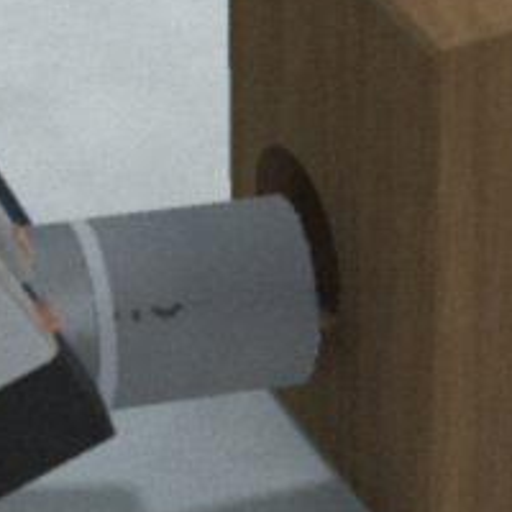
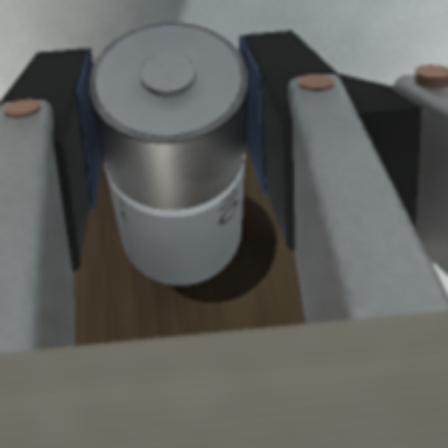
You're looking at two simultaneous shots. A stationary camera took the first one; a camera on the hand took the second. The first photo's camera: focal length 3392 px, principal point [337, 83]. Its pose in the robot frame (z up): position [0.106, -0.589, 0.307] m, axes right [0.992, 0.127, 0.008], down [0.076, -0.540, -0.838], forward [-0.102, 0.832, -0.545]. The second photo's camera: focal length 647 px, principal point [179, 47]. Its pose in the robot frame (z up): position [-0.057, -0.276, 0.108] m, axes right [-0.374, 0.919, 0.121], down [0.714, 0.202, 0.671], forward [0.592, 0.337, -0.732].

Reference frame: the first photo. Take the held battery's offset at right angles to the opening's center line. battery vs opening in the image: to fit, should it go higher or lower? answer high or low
high

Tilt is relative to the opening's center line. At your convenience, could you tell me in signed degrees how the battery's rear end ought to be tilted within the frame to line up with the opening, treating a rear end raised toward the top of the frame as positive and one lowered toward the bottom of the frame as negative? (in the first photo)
-8°

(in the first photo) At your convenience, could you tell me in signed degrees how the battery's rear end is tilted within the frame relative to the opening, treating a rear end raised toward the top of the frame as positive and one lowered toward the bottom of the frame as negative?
+8°

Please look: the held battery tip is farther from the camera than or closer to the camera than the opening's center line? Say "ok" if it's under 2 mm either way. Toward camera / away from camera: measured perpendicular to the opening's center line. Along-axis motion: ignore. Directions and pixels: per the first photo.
Closer

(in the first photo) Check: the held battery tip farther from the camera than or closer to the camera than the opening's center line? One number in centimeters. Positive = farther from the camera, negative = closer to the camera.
-0.3

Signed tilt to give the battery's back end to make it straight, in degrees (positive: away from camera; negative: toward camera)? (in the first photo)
-5°

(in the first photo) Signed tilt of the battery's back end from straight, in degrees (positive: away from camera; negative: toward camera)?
+5°
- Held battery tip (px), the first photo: [291, 288]
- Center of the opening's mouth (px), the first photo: [296, 238]
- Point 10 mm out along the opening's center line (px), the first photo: [231, 256]
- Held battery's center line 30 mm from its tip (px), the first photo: [77, 317]
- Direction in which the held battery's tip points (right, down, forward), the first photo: [0.95, -0.11, 0.29]
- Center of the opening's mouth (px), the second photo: [215, 242]
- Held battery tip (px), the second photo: [180, 227]
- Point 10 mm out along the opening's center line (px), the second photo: [207, 218]
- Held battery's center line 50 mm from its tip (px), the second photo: [168, 76]
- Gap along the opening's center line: 0.4 cm
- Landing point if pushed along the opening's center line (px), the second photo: [184, 236]
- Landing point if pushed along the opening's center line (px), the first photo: [317, 281]
